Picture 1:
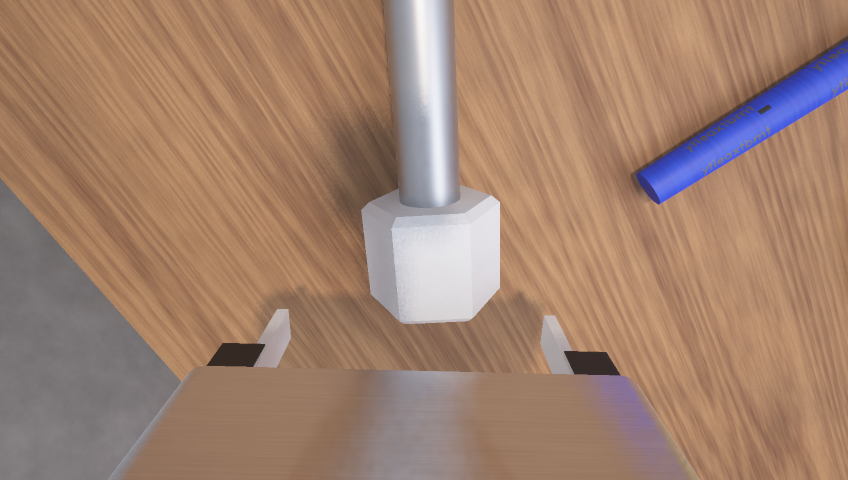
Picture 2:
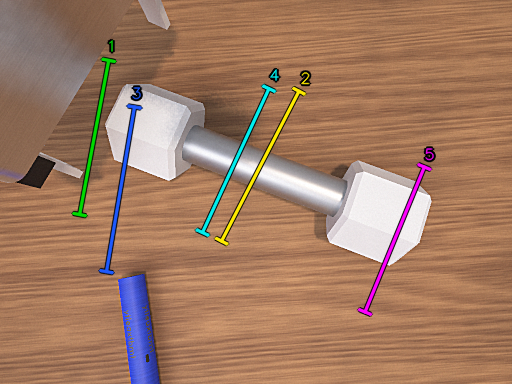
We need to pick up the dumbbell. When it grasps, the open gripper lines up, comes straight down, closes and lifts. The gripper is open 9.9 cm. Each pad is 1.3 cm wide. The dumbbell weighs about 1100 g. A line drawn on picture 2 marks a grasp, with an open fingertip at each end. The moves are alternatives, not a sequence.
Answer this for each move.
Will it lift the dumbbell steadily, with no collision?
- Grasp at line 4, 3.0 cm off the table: No
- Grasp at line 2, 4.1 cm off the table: No
